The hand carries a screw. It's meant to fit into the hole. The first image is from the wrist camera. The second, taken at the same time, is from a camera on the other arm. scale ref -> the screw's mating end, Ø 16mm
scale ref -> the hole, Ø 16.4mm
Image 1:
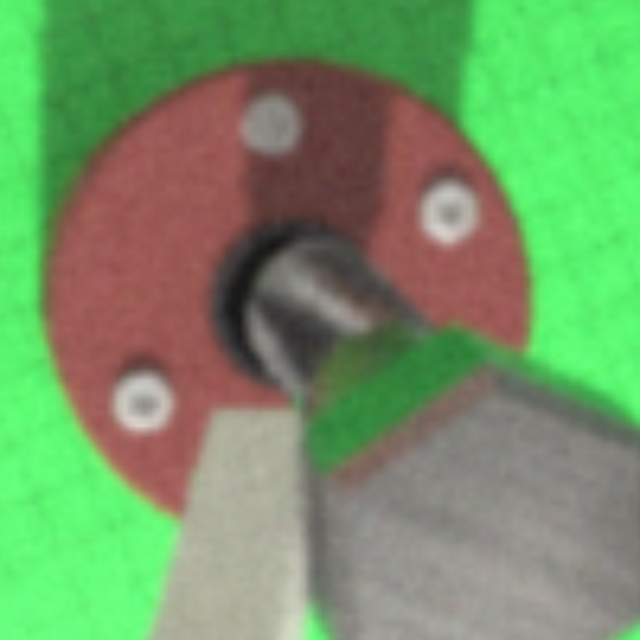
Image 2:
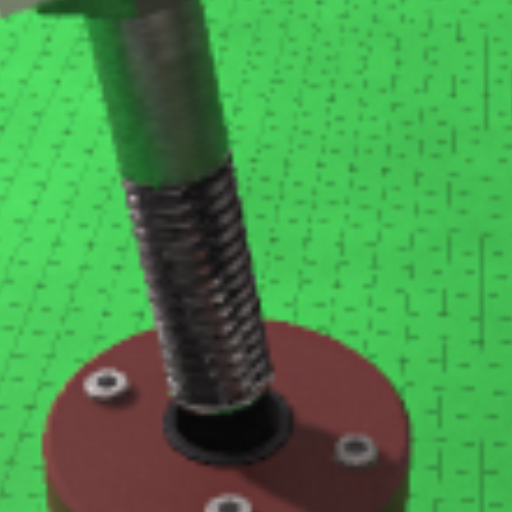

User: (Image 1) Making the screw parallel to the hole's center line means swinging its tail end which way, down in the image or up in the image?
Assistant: Up

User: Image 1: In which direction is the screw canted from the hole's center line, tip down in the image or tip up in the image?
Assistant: Up

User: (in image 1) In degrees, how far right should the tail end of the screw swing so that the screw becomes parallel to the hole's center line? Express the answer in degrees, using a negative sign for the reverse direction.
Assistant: -0.6
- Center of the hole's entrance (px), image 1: (296, 306)
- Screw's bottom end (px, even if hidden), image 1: (319, 310)
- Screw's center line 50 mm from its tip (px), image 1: (420, 446)
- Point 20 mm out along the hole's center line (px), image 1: (326, 315)
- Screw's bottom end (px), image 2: (222, 384)
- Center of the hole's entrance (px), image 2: (228, 416)
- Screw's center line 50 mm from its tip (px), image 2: (158, 78)
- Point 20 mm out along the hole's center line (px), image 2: (227, 310)
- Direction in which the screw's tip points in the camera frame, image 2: [0.14, 0.87, 0.48]
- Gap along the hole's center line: 7 mm
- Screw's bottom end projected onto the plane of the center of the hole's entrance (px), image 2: (223, 422)
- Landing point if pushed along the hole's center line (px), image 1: (309, 307)
